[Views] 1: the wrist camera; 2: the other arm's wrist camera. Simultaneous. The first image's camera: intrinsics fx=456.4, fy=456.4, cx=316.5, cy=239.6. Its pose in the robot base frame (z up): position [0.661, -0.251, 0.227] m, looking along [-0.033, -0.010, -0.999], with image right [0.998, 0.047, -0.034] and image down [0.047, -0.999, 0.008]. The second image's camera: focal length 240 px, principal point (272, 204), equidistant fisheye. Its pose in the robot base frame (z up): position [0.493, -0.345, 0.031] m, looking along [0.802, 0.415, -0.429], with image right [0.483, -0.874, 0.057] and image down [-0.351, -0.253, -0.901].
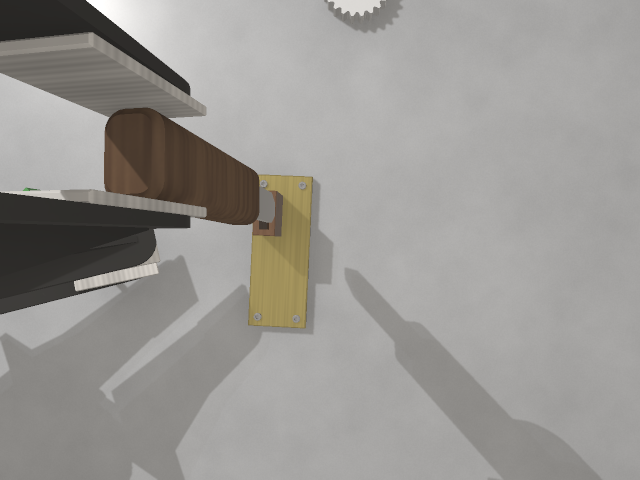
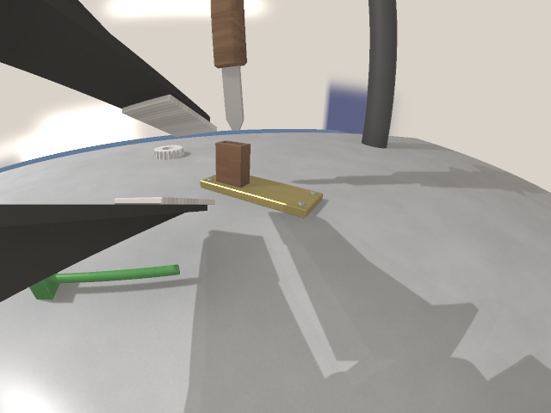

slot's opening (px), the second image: (232, 143)
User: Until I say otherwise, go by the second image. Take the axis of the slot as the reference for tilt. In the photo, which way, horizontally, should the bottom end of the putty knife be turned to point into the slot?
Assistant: Left
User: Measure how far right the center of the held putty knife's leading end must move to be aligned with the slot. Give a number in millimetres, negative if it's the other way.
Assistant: -2.2
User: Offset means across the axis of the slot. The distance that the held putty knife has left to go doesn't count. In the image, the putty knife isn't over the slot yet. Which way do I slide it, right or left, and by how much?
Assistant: Left, 2.2 mm
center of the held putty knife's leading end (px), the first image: (273, 209)
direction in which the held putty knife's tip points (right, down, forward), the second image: [0.04, 0.85, 0.52]
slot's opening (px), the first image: (264, 213)
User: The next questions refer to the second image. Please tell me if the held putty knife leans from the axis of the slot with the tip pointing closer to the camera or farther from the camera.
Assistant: farther
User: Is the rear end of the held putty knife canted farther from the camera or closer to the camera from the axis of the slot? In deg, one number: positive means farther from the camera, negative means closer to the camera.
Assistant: -5
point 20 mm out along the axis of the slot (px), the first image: (258, 210)
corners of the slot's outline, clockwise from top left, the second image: (221, 142), (226, 141), (244, 143), (240, 145)
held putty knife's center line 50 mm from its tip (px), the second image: (230, 61)
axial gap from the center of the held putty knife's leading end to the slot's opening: 8.5 mm
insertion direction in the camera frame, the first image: [0.03, -0.01, 1.00]
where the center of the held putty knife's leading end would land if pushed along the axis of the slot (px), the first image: (275, 210)
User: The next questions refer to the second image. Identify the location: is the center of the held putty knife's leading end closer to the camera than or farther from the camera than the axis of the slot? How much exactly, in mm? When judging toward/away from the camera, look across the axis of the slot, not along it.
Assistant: farther, 5.5 mm
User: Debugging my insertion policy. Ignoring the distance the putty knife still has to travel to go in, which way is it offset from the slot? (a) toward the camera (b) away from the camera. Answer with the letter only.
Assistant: b
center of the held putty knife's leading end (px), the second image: (236, 130)
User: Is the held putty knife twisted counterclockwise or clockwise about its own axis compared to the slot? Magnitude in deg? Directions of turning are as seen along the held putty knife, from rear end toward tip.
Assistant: counterclockwise, 3 degrees
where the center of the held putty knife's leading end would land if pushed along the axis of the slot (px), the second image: (235, 141)
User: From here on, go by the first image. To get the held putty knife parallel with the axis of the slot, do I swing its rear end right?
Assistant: yes
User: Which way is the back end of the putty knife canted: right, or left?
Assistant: It's canted left.
